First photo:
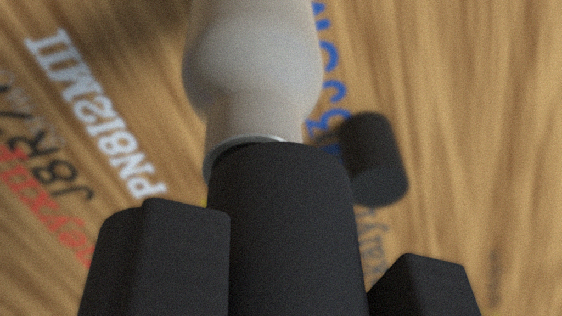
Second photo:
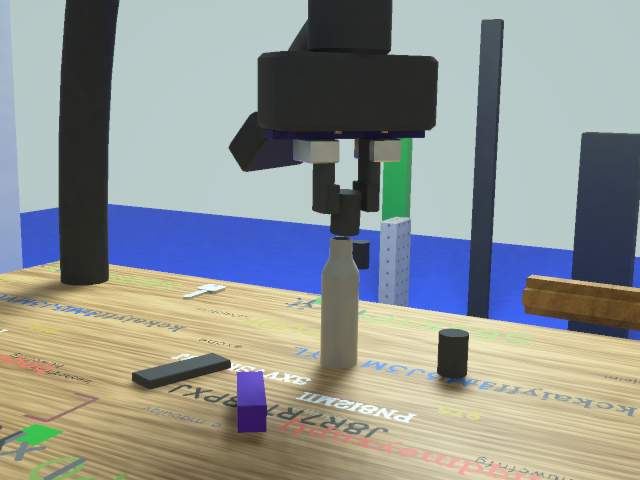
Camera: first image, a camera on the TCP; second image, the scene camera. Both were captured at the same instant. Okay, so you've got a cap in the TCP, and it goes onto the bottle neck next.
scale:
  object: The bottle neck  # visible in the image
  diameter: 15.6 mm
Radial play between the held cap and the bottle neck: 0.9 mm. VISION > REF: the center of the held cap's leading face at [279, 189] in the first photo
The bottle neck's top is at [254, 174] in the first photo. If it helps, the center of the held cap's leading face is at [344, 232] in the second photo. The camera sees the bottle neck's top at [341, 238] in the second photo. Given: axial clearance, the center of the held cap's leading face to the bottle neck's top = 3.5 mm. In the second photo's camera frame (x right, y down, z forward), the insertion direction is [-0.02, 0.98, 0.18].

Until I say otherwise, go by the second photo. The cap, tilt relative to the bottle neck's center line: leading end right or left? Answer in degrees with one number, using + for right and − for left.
-2
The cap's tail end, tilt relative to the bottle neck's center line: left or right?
right
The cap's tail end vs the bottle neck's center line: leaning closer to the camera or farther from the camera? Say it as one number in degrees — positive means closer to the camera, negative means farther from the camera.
4
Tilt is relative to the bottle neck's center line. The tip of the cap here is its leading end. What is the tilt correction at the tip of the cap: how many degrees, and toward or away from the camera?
4° toward the camera
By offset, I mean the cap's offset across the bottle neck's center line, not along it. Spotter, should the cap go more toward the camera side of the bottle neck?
Yes
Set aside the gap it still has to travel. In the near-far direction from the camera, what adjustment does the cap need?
Move it nearer the camera.
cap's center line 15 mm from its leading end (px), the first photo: [281, 283]
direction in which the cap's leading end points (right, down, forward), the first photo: [-0.02, -0.74, 0.68]
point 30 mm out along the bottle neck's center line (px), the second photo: [342, 195]
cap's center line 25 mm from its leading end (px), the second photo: [346, 197]
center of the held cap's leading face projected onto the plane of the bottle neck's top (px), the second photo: [344, 237]
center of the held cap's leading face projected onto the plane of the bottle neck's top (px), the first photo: [278, 172]
